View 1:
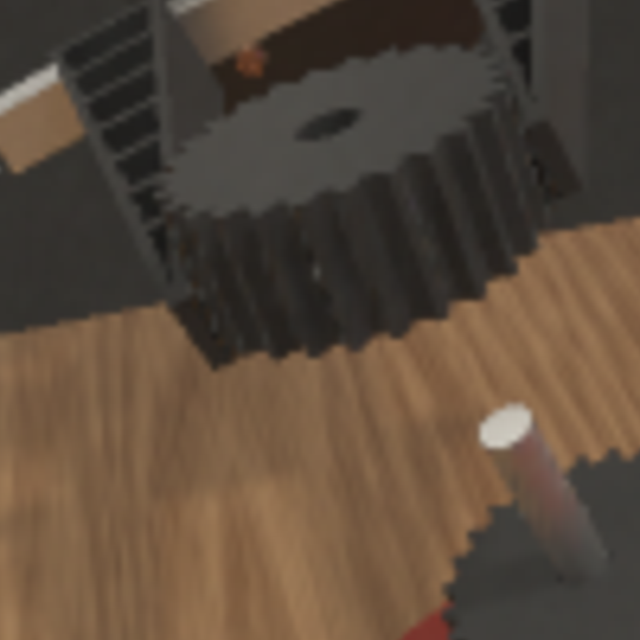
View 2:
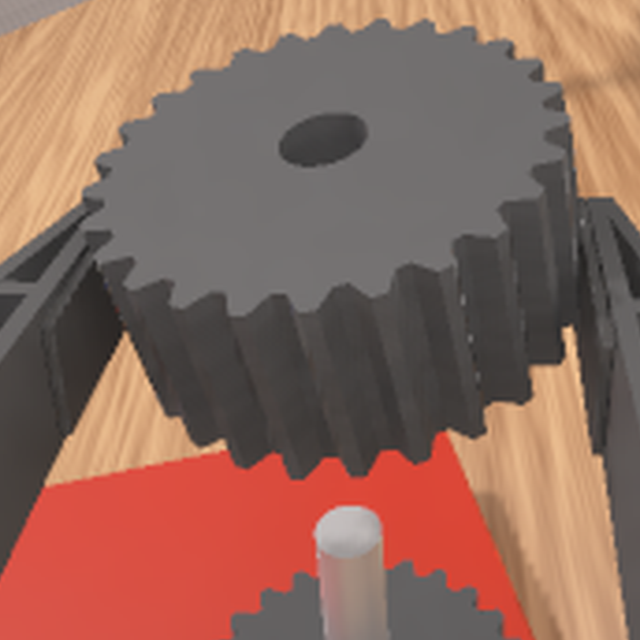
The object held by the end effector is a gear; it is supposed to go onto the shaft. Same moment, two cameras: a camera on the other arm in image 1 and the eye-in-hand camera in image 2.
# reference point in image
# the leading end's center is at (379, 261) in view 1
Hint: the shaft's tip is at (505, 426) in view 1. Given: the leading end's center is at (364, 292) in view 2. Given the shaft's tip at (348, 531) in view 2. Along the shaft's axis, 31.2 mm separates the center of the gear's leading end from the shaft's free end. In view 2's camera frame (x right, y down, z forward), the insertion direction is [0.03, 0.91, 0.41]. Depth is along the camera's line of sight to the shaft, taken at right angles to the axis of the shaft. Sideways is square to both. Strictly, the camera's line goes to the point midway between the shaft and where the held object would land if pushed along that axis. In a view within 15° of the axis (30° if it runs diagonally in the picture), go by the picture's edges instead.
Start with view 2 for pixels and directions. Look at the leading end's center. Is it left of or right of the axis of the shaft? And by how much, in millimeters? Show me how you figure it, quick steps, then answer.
Leading end at (364, 292), shaft at (348, 531)
Gap along the axis ≈ 31.2 mm
Pushed straight on, it lands at (378, 529)
Its miss has a component of 30.1 px right
Scale that way ≈ 9.1 px/mm
Offset = 30.1 / 9.1 = 3.3 mm
=> Right, 3.3 mm
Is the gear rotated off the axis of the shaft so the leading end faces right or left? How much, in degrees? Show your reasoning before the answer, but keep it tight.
Leading end at (364, 292)
10 mm back along its center line: (343, 213)
If it were straight, that would be at (358, 202)
The difference has a component of 16.4 px left
At about 10.76 px/mm, that's 16.4 / 10.76 = 1.5 mm
Its back end leans asin(1.5 / 10) = 9° that way, so its leading end points right
=> Right, 9°
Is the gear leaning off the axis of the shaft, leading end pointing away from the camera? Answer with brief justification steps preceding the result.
Leading end at (364, 292)
10 mm back along its center line: (343, 213)
If it were straight, that would be at (358, 202)
The difference has a component of 7.2 px toward the camera
At about 5.29 px/mm, that's 7.2 / 5.29 = 1.4 mm
Its back end leans asin(1.4 / 10) = 8° that way, so its leading end points away from the camera
=> Yes
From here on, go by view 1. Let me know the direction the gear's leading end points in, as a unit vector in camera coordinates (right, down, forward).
[0.27, 0.79, 0.55]
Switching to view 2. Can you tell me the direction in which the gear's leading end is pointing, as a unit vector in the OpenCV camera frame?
[0.17, 0.83, 0.54]
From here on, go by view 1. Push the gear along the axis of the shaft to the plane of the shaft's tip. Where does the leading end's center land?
(482, 438)
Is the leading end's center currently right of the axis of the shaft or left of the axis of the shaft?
Left
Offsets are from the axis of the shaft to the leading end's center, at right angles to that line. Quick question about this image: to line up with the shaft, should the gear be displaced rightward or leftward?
It should be displaced rightward.
